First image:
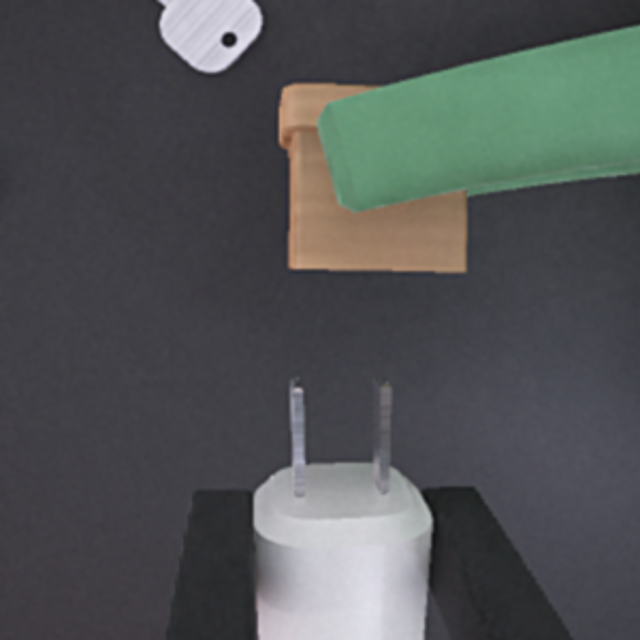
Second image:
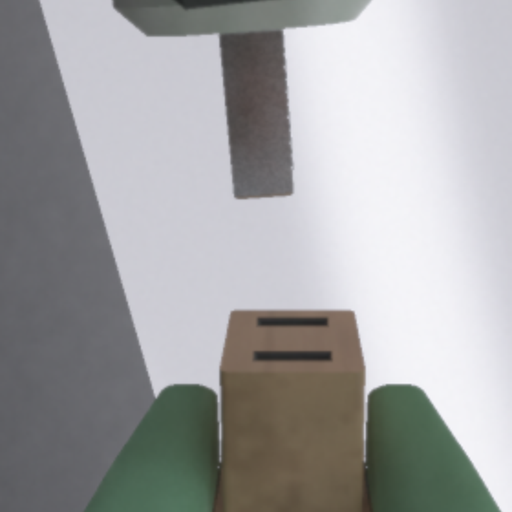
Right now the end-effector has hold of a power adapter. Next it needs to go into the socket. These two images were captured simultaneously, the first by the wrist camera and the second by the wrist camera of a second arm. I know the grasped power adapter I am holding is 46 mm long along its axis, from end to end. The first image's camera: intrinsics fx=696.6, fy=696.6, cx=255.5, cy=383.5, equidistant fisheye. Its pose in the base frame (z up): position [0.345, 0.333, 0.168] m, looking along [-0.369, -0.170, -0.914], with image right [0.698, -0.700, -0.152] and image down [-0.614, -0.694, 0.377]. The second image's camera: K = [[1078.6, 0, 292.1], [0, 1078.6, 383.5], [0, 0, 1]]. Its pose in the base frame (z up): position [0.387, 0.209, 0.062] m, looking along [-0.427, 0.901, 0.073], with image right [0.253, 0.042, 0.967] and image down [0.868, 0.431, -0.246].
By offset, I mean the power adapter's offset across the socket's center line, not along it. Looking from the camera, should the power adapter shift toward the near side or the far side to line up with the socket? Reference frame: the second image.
Near side

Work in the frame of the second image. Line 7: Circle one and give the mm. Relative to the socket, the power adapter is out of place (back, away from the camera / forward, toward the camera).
Back, away from the camera, 4.2 mm

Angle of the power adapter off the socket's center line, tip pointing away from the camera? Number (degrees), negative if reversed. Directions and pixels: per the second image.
+2

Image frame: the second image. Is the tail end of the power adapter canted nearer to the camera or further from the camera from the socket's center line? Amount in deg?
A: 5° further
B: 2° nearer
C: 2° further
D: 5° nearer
B

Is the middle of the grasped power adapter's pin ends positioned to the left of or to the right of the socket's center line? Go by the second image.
left

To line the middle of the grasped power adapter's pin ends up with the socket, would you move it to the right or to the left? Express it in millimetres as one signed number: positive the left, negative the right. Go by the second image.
-2.9

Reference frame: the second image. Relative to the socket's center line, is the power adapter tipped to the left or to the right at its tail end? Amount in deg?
4° left

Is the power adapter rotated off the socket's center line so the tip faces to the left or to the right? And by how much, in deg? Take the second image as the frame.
4° right

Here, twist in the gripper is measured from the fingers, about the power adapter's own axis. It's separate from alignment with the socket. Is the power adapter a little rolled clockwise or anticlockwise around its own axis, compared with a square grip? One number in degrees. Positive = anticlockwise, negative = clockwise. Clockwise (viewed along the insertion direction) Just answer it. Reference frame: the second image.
0
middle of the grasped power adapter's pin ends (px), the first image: [339, 381]
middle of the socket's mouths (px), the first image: [373, 269]
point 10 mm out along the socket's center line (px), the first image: [372, 339]
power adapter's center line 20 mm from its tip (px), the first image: [339, 506]
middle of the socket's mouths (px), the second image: [292, 338]
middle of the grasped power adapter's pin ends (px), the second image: [265, 184]
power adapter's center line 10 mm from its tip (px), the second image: [258, 92]
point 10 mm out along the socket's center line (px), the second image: [292, 250]
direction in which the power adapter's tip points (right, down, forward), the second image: [0.07, 0.92, 0.38]
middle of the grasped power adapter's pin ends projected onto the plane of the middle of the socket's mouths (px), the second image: [266, 327]
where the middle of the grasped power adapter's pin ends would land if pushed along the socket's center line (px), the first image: [341, 268]

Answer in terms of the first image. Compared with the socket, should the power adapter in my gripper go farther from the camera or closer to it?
It should go closer to the camera.

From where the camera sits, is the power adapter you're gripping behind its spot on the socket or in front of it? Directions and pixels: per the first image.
Behind
